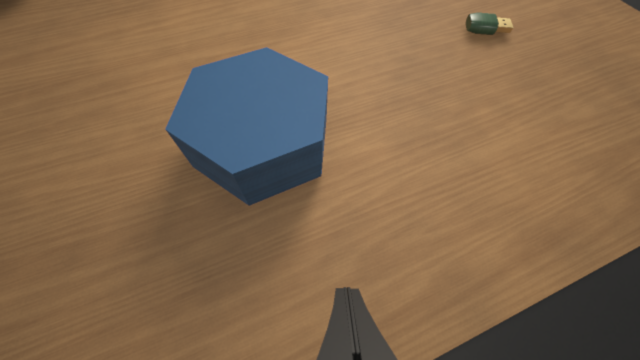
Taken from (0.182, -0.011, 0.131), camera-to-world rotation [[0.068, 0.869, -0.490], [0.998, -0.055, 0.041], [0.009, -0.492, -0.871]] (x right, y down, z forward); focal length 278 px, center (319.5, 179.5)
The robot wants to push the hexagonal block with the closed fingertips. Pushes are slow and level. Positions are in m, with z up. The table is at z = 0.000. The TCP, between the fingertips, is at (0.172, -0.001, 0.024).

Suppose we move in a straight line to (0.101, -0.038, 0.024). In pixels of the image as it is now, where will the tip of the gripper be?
(250, 146)

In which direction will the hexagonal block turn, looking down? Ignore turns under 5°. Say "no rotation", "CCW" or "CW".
CW

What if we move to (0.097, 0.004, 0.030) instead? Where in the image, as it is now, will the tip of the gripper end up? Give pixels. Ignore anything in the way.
(338, 127)

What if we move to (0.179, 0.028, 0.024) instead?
(429, 320)
